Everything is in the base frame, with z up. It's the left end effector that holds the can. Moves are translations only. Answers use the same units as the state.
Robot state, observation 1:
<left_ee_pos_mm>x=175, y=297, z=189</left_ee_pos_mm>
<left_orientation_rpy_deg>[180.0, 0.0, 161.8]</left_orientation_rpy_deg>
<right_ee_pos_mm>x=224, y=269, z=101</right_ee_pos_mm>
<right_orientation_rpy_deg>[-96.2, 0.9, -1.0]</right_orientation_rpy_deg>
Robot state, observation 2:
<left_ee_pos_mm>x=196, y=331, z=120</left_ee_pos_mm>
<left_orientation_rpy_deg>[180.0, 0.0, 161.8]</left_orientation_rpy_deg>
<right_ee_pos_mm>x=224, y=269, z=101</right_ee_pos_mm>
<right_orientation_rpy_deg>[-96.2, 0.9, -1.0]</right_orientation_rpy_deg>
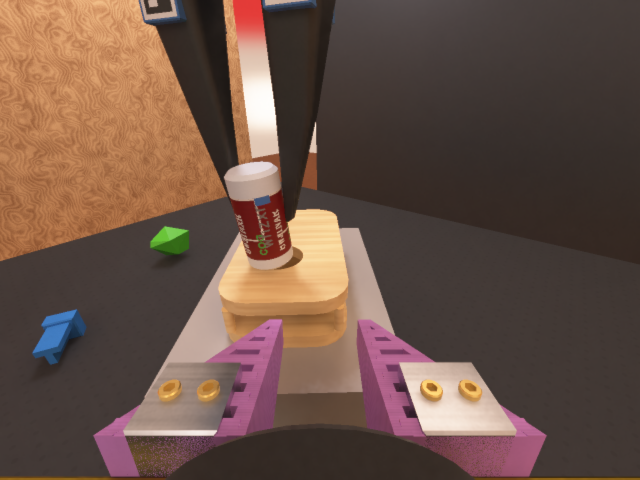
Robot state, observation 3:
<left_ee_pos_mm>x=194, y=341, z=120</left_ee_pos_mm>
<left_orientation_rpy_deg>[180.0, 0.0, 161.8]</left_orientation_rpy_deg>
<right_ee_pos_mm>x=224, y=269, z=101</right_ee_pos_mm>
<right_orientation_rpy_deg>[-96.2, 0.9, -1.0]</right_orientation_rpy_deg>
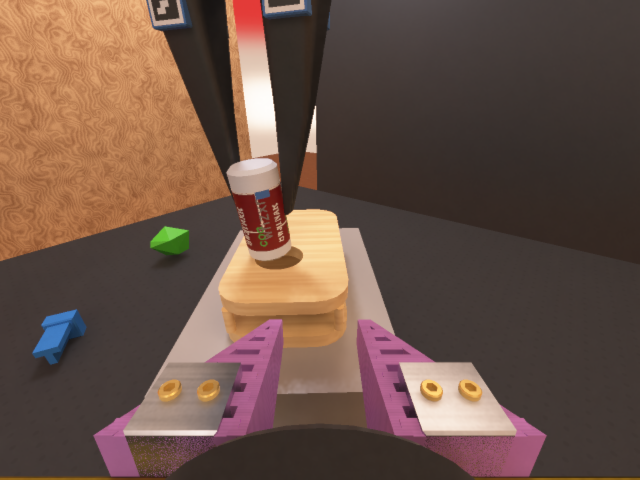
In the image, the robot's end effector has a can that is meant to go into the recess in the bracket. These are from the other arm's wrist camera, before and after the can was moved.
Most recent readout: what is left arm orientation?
[180.0, 0.0, 161.8]
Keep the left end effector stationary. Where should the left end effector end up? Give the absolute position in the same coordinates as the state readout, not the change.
x=194, y=341, z=120
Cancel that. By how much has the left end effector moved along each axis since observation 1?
x=19, y=44, z=-69
